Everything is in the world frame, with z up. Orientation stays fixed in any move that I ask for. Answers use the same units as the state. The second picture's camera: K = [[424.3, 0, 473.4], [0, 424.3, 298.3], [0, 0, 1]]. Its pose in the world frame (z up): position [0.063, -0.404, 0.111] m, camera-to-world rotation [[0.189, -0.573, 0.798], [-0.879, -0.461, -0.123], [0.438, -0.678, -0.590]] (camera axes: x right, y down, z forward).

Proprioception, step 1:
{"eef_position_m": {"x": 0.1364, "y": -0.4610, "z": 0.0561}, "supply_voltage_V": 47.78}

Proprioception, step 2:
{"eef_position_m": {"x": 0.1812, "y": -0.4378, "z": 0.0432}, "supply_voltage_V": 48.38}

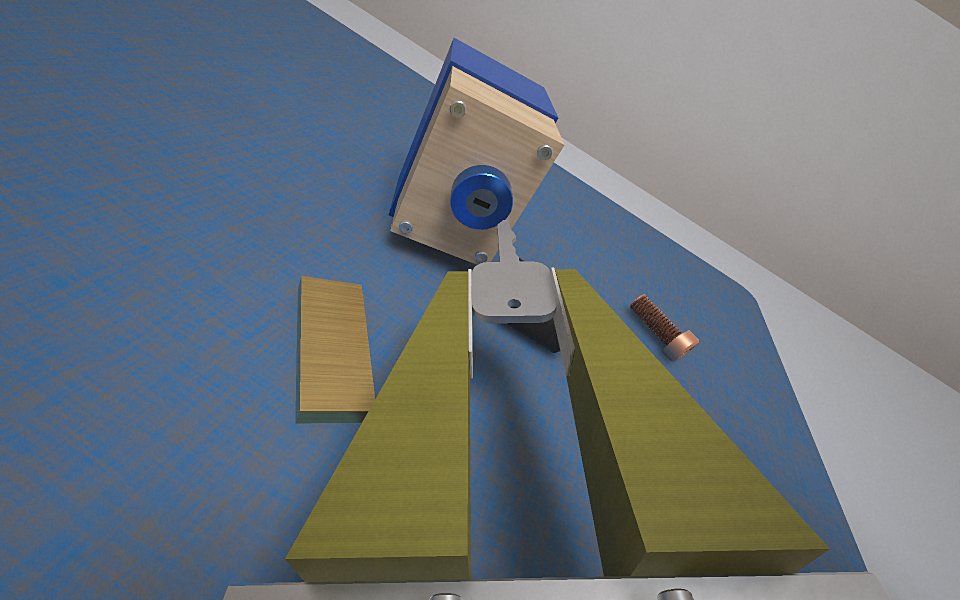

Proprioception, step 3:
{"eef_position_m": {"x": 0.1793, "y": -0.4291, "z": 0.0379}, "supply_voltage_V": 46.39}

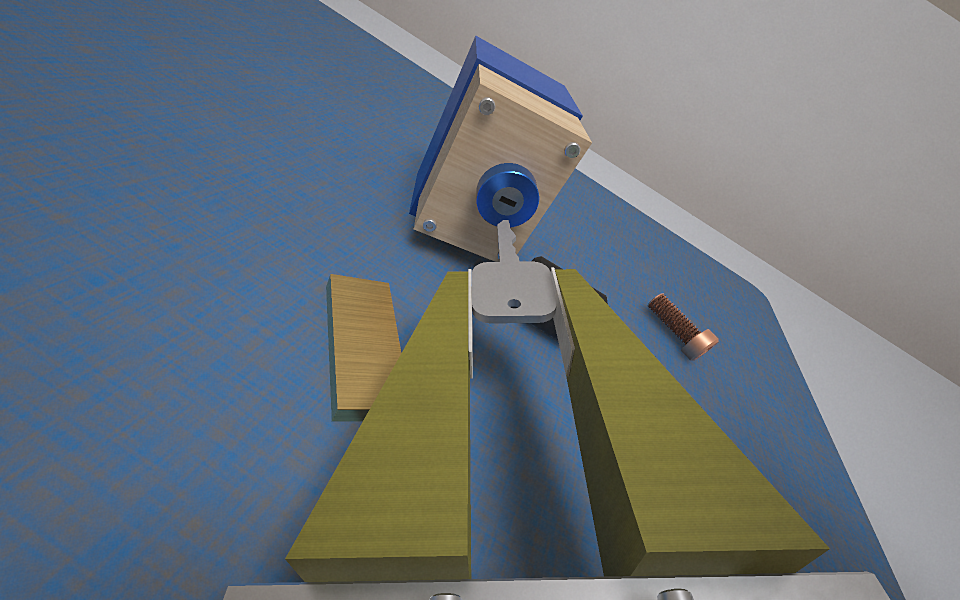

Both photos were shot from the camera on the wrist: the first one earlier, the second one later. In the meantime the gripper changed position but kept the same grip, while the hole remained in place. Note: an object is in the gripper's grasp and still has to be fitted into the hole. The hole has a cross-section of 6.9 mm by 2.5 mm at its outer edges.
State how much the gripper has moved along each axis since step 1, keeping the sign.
{"x": 0.0429, "y": 0.0319, "z": -0.0182}
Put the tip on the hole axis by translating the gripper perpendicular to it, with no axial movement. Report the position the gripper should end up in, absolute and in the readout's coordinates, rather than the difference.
{"x": 0.1794, "y": -0.4295, "z": 0.0407}
